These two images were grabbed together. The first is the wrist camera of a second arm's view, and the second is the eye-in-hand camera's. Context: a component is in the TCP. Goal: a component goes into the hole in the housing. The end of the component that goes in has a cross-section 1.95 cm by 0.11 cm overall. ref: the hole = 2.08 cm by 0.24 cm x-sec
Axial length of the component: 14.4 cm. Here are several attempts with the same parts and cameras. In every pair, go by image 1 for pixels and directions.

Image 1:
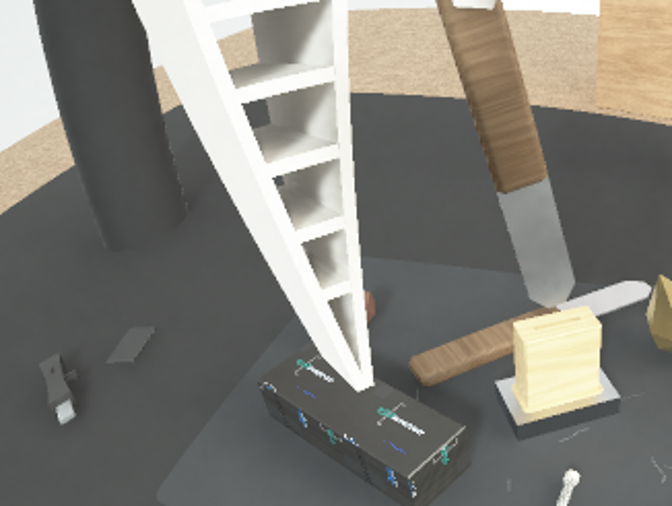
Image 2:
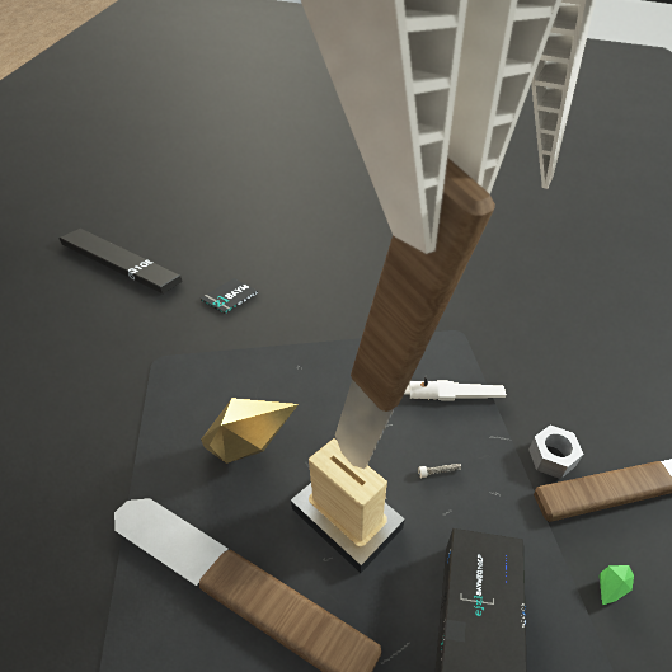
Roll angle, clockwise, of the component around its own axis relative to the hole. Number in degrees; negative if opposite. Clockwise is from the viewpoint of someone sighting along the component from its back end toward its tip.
4.2
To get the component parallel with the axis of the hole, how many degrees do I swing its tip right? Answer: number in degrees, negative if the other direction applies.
-12.3
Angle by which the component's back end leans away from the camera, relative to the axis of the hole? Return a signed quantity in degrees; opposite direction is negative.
-4.9
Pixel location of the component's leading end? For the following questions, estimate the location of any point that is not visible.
(556, 304)
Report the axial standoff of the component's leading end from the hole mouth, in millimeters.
9.6 mm

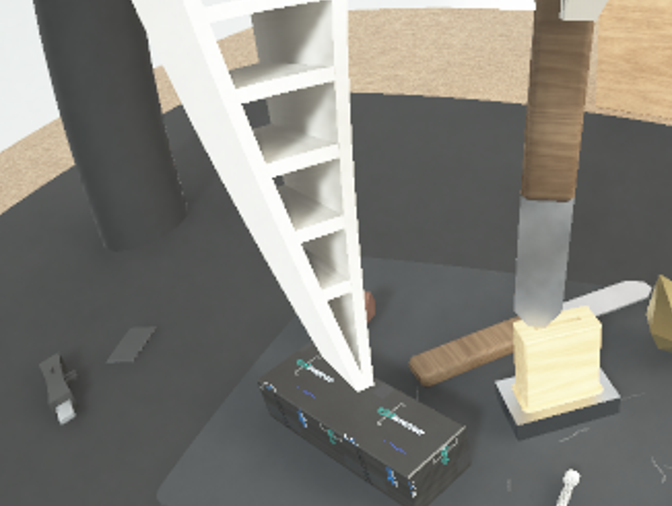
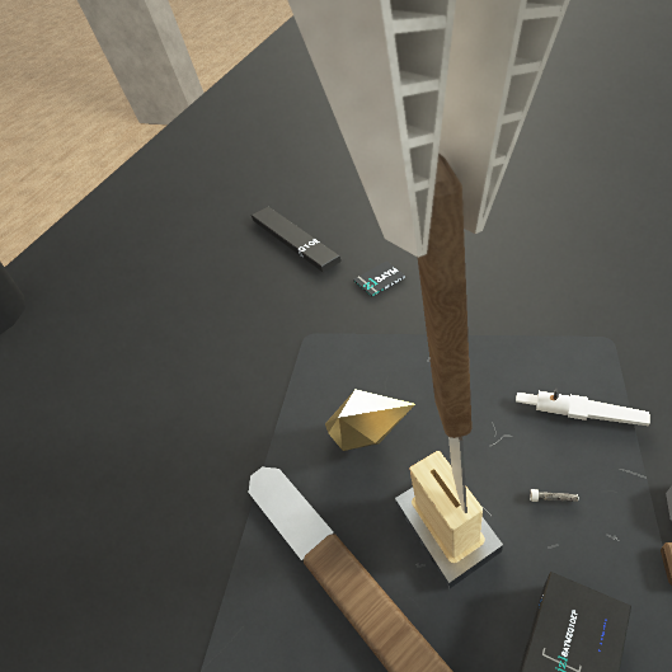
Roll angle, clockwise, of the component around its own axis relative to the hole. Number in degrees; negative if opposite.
19.1
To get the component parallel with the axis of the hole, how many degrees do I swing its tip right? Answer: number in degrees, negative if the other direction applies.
4.7
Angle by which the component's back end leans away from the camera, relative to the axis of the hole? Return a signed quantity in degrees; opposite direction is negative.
0.9
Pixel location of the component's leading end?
(536, 326)
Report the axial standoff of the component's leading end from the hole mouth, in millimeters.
2.1 mm

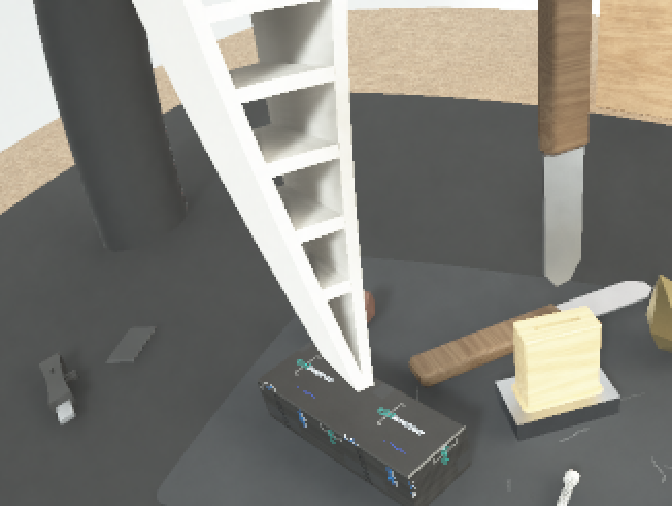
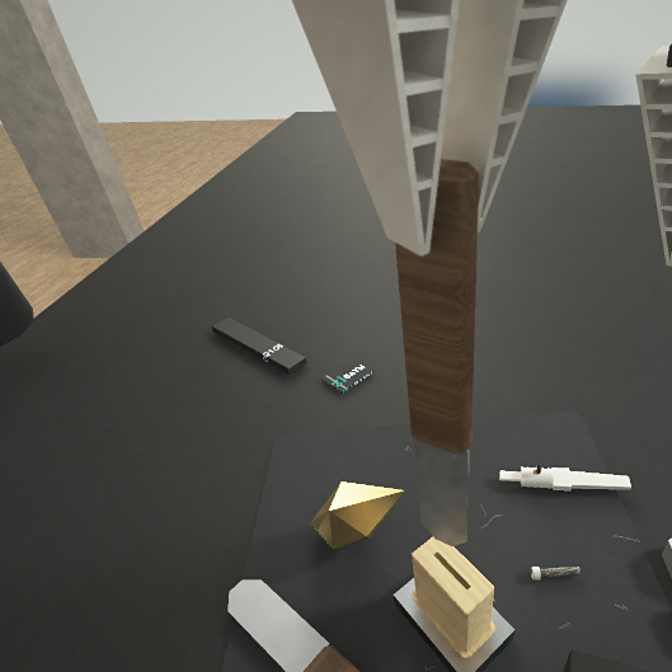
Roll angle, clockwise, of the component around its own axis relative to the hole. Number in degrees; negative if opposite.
-21.1
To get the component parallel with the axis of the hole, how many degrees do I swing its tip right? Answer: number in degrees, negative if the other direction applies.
0.0
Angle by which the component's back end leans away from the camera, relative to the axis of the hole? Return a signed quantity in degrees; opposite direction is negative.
0.0
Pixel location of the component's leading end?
(562, 282)
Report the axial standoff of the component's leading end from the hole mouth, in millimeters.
19.0 mm

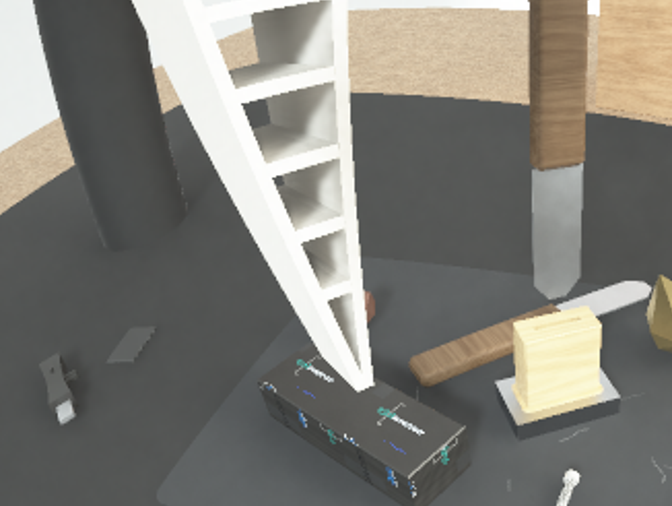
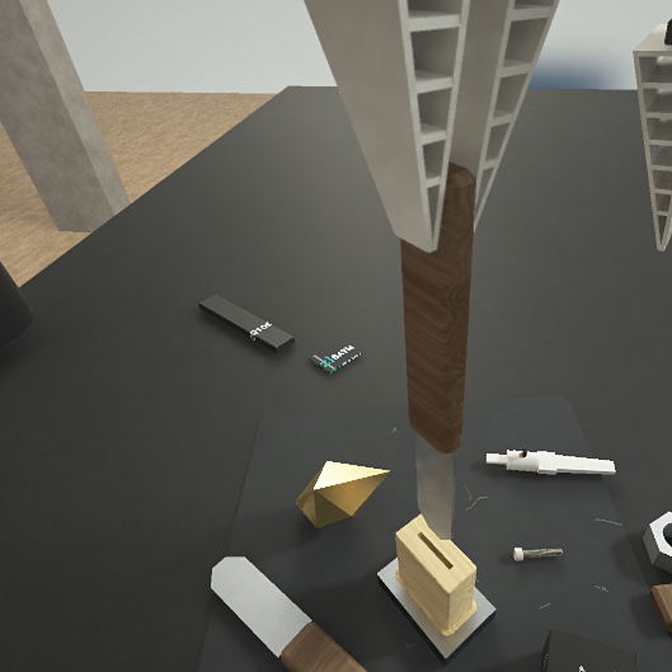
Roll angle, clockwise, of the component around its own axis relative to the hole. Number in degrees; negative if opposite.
0.0
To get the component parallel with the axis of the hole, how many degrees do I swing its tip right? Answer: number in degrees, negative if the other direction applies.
0.0
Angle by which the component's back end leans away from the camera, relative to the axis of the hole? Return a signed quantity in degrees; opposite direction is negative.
0.0
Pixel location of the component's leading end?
(557, 297)
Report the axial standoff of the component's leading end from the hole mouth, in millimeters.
13.4 mm
